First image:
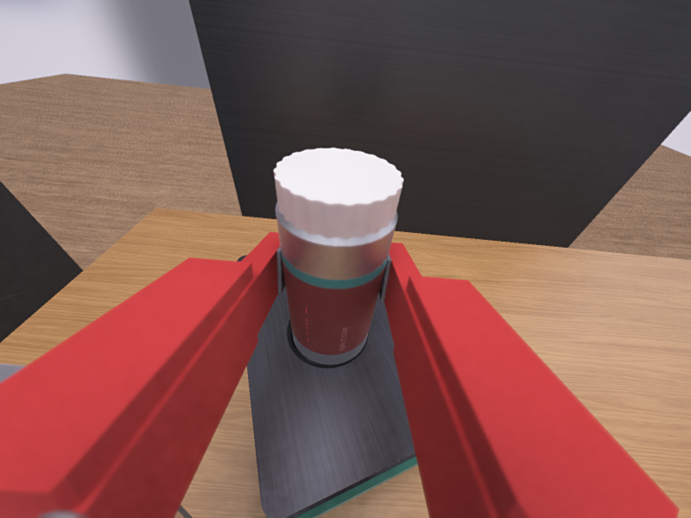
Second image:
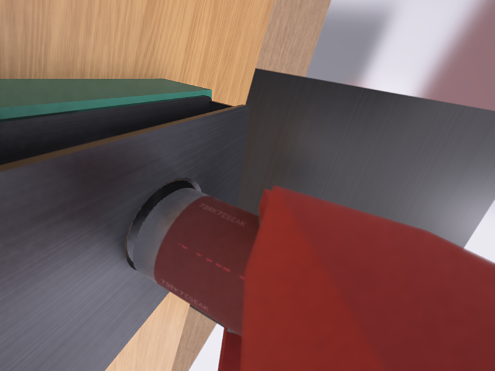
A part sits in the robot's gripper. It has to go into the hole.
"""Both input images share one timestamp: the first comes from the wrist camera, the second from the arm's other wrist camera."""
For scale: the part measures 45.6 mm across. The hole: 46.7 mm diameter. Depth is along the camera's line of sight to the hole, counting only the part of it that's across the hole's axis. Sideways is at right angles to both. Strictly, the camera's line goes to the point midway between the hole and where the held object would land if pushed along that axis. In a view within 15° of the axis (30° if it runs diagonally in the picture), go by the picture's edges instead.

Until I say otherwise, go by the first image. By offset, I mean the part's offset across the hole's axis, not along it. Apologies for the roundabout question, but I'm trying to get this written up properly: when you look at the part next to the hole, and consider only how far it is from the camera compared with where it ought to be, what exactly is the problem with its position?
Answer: It's too close to the camera

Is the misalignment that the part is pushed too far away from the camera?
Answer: No
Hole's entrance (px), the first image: [328, 328]
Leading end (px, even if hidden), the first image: [330, 330]
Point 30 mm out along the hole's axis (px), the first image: [329, 298]
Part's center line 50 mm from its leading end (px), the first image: [333, 273]
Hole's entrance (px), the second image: [172, 223]
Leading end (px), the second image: [171, 228]
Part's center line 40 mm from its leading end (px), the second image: [241, 263]
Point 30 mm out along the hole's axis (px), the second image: [221, 247]
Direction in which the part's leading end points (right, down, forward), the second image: [-0.90, -0.34, 0.26]
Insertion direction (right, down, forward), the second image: [-0.90, -0.34, 0.26]
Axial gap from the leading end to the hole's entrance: 1.7 mm
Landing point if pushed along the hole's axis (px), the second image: [169, 227]
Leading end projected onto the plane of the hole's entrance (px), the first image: [330, 331]
